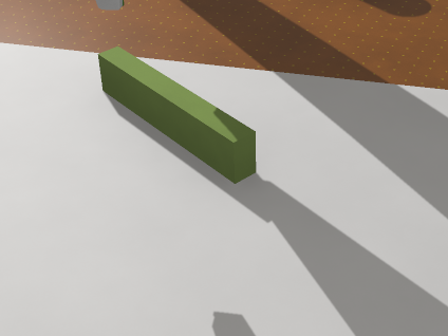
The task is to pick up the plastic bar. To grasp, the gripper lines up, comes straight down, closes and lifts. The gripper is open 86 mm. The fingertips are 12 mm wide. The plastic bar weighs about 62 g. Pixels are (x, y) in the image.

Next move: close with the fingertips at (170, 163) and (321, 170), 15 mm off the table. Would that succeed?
No
